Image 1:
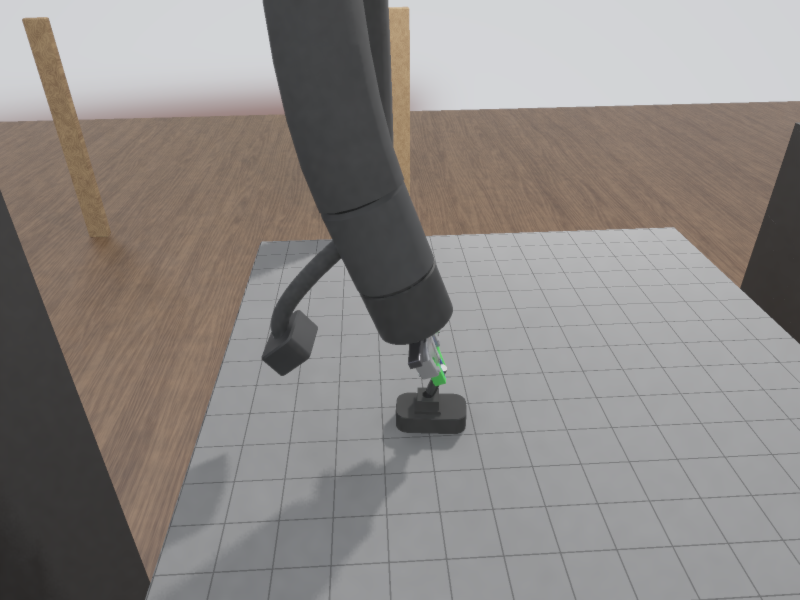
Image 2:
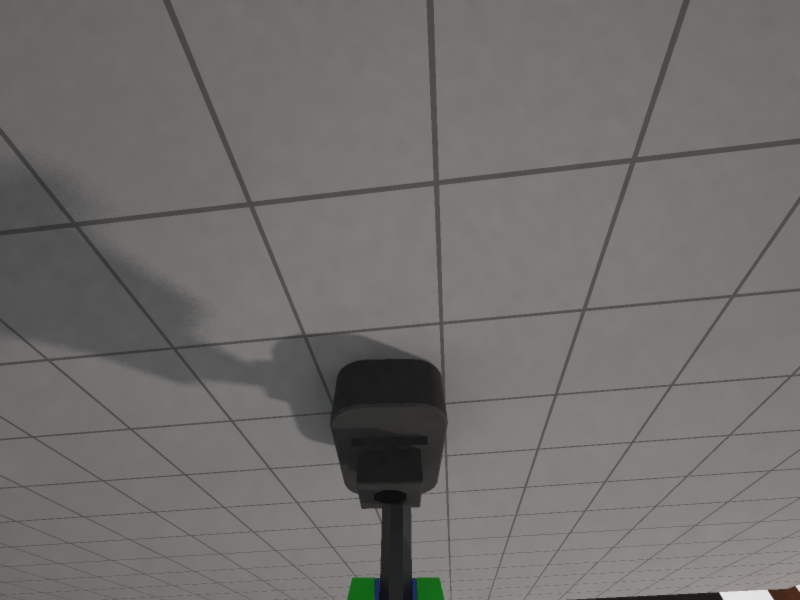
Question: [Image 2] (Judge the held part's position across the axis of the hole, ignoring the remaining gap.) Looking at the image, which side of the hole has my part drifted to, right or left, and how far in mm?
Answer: Right, 1.8 mm
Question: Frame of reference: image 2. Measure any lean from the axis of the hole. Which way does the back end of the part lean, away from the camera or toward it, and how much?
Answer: Away from the camera, 19 degrees.
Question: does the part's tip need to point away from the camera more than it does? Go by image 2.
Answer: yes
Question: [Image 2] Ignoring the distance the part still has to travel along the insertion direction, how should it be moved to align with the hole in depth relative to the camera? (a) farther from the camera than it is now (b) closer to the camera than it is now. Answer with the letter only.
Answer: b
